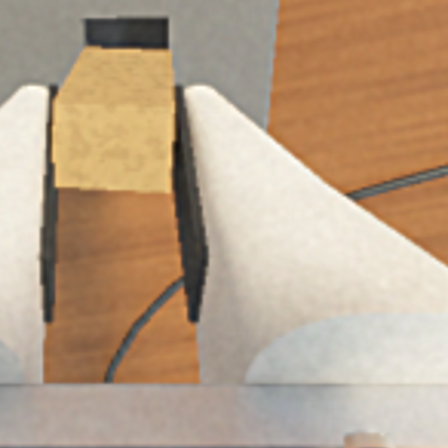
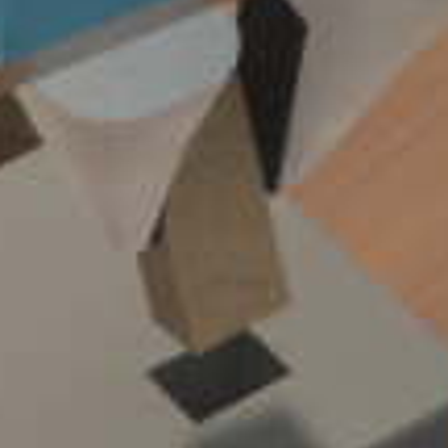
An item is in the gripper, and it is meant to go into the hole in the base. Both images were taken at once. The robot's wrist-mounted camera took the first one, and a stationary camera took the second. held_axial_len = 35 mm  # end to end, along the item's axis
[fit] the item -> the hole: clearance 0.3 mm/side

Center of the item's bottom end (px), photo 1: (126, 80)
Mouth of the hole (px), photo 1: (125, 47)
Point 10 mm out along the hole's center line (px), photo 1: (125, 73)
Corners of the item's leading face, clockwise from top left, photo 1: (84, 47), (171, 51), (168, 113), (82, 109)
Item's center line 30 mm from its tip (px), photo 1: (114, 135)
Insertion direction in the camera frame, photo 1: [0.04, -0.53, 0.85]
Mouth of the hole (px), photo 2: (219, 372)
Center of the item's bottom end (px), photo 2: (222, 312)
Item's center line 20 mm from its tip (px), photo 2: (187, 170)
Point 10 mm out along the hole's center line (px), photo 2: (217, 312)
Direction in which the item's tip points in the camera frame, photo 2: [0.20, 0.86, 0.47]
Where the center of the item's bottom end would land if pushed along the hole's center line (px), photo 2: (224, 376)
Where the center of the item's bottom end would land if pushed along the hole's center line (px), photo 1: (126, 52)

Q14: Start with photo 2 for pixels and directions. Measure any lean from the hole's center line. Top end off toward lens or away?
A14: away

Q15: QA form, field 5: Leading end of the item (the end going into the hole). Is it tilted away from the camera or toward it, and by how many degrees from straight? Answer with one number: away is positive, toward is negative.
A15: -10°

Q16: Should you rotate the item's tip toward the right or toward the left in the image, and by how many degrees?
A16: Toward the left, 10°

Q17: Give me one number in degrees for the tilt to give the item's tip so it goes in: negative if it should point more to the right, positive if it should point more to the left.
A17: +10°

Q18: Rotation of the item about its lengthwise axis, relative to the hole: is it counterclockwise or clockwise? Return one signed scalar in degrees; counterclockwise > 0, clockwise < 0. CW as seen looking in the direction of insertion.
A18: -3

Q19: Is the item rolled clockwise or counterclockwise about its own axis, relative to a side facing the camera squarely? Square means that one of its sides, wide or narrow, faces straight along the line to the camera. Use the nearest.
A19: Counterclockwise

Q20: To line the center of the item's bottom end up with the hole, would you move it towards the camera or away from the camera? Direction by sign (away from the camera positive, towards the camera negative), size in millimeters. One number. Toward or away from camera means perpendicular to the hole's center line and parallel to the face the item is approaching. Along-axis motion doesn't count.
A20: +0.7

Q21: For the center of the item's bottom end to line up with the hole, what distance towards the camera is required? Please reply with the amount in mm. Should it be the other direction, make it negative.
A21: -0.7
